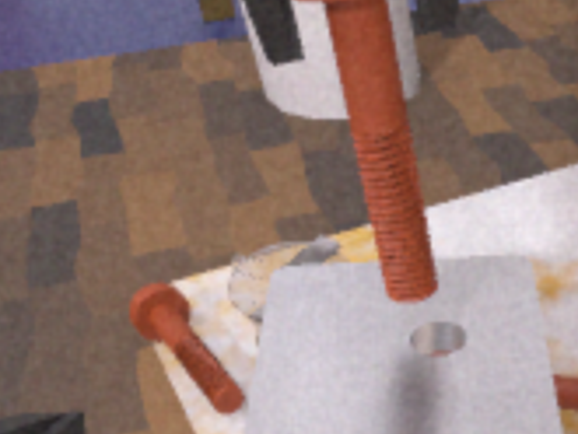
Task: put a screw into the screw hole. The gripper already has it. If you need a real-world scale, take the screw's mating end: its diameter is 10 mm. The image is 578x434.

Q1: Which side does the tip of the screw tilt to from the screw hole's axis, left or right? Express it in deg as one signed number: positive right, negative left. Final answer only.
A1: 6.4
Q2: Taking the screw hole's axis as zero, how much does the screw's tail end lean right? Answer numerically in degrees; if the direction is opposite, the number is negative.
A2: -6.4
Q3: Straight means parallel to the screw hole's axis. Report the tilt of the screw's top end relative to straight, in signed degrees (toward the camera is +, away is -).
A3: -5.2°
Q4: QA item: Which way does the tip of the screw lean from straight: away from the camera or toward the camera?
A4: The tip leans 5.2° toward the camera.
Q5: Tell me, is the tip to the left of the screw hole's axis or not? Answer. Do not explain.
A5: yes
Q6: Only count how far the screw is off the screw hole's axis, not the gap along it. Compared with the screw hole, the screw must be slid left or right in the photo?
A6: Right
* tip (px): (412, 290)
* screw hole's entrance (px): (438, 338)
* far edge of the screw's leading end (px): (412, 278)
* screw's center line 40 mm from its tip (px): (368, 68)
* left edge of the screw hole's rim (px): (410, 339)
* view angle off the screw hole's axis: 53.1°
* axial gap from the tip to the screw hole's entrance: 9.4 mm
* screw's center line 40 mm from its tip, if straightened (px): (397, 73)
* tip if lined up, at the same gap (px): (436, 296)
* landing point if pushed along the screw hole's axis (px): (415, 331)
